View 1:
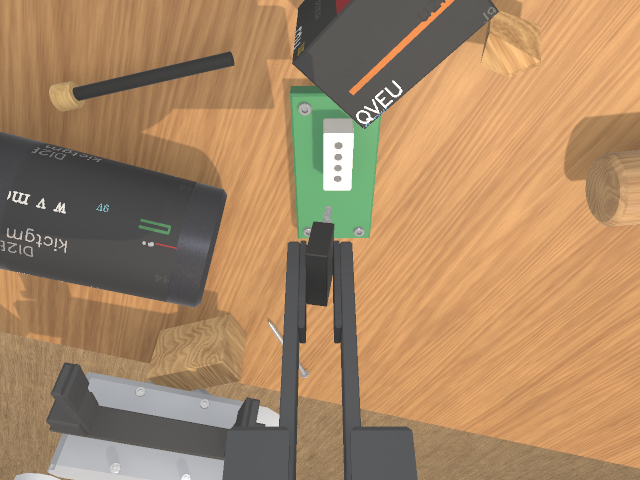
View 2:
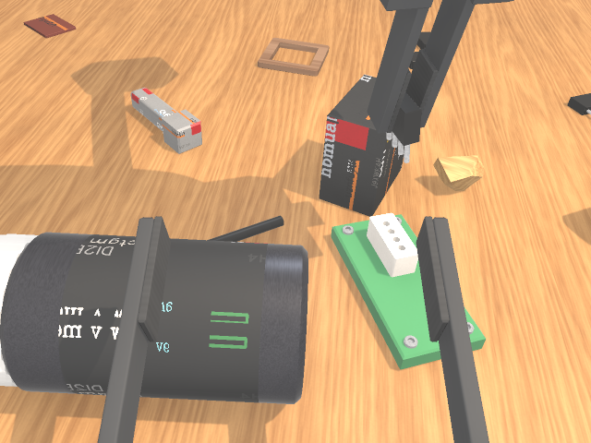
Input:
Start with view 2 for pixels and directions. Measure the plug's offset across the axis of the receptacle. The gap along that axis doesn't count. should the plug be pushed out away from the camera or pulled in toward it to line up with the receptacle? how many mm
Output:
pulled in toward the camera, 0.8 mm

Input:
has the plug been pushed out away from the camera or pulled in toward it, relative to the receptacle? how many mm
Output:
pushed out away from the camera, 0.8 mm

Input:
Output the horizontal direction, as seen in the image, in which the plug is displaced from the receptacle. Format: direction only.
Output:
left

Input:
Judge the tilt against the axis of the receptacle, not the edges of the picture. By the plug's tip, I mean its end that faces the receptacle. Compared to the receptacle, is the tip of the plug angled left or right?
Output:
Right.

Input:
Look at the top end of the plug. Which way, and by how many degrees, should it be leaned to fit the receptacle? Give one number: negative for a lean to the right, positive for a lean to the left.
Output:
-7°

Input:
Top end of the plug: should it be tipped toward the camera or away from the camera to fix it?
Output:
away

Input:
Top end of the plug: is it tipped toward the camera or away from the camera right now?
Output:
toward
